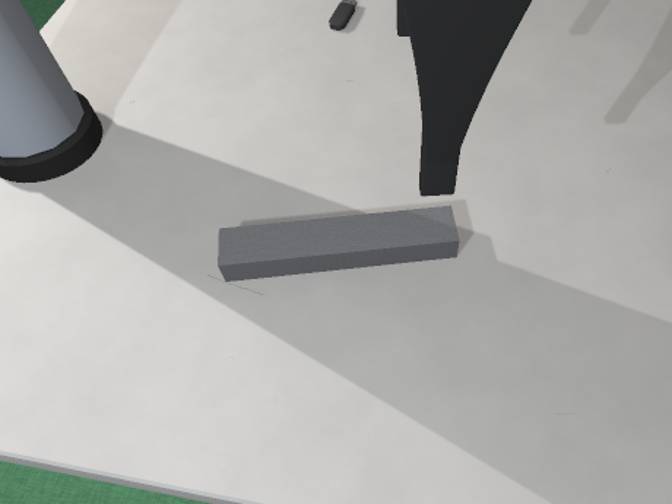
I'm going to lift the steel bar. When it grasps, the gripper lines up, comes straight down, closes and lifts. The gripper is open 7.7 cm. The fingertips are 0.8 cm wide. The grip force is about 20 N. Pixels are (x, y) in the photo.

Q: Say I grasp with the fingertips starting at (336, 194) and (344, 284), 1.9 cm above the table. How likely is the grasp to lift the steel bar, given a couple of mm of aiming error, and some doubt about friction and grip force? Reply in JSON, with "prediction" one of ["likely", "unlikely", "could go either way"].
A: {"prediction": "could go either way"}
